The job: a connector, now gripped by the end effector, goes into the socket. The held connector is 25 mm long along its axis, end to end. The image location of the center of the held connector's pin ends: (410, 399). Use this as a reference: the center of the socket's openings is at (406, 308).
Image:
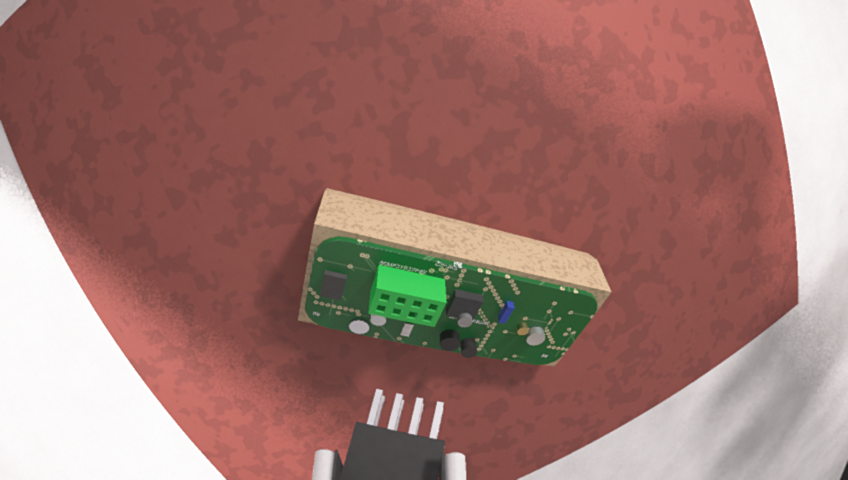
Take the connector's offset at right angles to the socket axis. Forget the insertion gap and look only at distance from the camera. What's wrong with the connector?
Too close to the camera.
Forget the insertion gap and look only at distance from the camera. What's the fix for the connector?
Move it away from the camera.
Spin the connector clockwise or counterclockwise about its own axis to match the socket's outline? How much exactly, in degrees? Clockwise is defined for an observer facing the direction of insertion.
clockwise, 16.3 degrees
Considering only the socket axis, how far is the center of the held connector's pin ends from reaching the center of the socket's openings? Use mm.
36 mm
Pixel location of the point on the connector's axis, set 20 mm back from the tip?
(391, 476)
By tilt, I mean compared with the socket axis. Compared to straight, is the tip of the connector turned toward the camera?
Yes
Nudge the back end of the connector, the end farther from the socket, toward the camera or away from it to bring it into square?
Toward the camera
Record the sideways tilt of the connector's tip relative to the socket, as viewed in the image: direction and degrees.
Right, 12.3°
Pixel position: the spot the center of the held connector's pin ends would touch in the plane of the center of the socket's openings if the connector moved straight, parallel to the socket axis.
(411, 300)
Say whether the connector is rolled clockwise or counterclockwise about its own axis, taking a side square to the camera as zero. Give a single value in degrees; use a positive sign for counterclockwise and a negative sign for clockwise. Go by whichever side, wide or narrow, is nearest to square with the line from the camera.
6.1
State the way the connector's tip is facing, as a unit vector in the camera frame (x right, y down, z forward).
[0.21, -0.79, 0.58]
